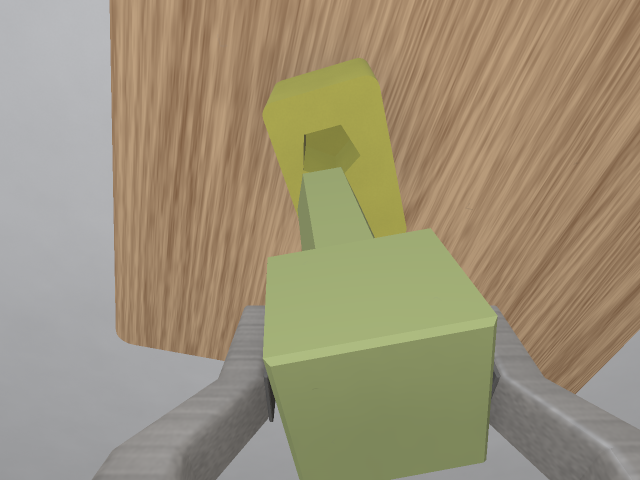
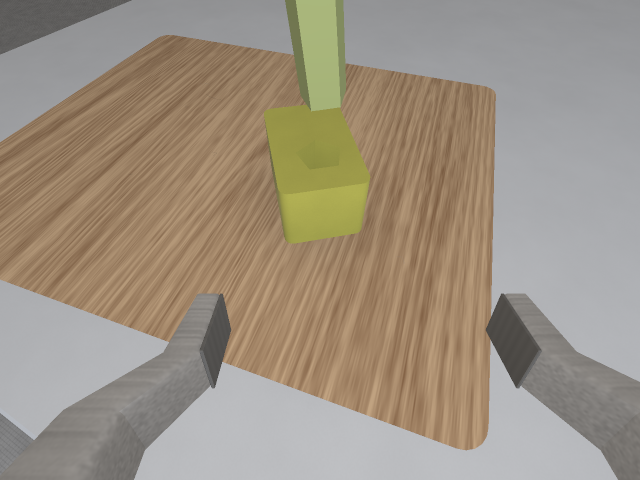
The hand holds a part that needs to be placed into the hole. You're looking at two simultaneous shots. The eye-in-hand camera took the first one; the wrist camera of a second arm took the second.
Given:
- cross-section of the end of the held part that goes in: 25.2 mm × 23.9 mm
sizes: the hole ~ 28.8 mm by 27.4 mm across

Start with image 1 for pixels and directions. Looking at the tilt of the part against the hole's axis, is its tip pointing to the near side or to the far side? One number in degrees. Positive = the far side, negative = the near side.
5
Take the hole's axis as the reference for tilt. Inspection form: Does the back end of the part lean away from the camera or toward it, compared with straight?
The back end leans 5° toward the camera.
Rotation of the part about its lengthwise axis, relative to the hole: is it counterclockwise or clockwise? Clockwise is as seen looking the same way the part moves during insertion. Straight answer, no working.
Clockwise
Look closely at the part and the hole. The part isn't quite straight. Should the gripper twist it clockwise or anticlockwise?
anticlockwise
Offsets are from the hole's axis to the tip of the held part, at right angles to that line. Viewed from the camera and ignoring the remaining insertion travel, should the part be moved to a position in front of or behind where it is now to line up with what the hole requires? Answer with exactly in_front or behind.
in_front
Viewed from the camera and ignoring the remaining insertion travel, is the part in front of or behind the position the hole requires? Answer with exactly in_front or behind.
behind
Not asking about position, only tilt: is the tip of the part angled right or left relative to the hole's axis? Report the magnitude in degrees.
Left, 6 degrees
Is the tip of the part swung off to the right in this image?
No.
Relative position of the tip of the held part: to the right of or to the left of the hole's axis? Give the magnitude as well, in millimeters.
Left, 1.9 mm
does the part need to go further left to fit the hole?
no
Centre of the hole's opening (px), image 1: (329, 154)
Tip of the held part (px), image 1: (325, 195)
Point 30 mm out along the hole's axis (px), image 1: (329, 180)
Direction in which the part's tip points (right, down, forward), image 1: [-0.09, -0.47, 0.88]
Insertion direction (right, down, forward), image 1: [0.01, -0.55, 0.84]
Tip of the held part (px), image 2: (324, 96)
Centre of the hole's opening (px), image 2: (319, 154)
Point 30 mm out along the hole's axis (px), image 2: (320, 109)
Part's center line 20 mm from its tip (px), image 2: (320, 60)
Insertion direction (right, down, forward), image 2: [-0.01, 0.60, 0.80]
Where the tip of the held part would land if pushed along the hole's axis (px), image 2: (323, 150)
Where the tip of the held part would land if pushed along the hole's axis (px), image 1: (325, 162)
